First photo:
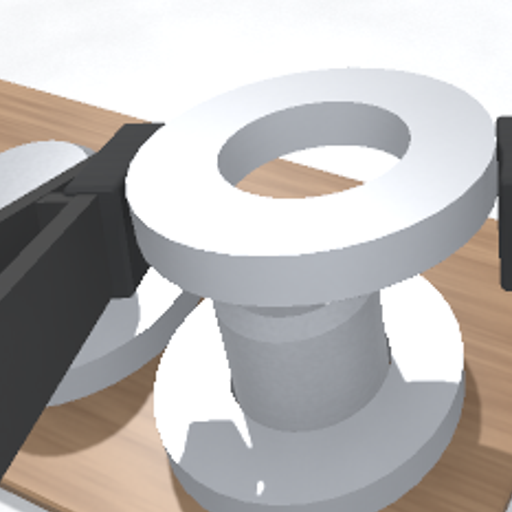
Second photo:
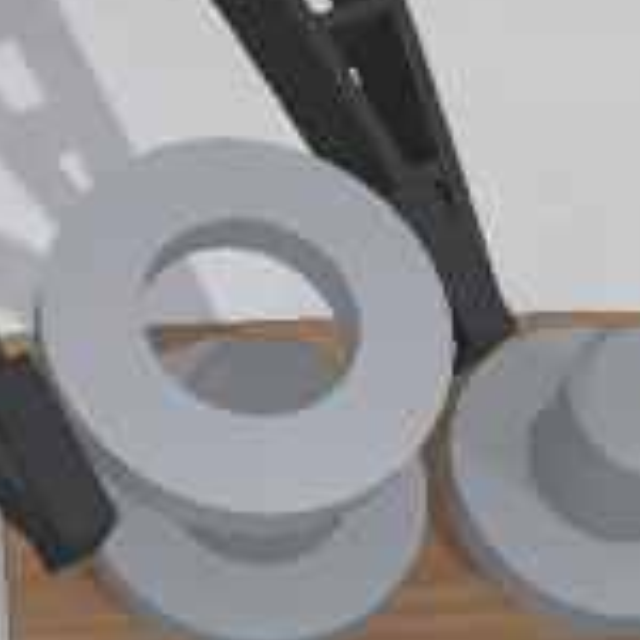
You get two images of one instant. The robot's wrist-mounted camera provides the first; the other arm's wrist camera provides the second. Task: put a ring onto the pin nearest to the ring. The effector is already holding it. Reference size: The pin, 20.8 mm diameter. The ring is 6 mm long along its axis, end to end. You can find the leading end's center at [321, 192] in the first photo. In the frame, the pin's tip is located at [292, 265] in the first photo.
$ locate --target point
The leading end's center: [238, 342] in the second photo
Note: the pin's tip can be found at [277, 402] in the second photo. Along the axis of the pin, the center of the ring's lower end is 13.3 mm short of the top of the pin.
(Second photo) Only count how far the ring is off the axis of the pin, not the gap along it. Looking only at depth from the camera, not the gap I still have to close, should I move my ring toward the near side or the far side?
Toward the far side.
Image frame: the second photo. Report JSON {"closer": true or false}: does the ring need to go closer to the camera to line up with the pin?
{"closer": false}
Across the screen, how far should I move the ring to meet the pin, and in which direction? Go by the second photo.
5 mm to the right
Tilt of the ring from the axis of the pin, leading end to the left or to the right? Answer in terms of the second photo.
Left
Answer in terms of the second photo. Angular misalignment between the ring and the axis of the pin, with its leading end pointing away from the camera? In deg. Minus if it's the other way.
5.6
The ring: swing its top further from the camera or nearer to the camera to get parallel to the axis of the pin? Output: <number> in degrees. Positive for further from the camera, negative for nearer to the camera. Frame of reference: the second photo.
5.6
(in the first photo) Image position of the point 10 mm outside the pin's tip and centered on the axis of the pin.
[281, 204]
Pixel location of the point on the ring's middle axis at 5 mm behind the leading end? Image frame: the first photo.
[316, 154]
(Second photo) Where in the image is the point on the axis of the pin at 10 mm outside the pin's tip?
[289, 352]
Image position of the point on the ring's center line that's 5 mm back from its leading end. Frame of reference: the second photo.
[249, 320]
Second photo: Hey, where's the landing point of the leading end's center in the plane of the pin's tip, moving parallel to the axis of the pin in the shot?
[225, 410]
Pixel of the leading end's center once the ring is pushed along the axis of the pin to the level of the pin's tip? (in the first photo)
[334, 274]
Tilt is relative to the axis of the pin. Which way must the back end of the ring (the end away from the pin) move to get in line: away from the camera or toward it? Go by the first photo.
Toward it
